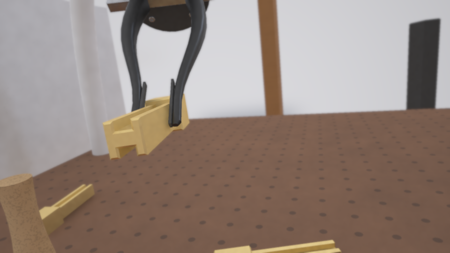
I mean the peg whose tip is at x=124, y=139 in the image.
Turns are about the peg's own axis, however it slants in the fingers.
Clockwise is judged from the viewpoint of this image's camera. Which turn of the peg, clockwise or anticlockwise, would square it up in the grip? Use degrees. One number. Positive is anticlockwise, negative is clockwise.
-3

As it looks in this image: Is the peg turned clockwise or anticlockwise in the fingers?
Anticlockwise
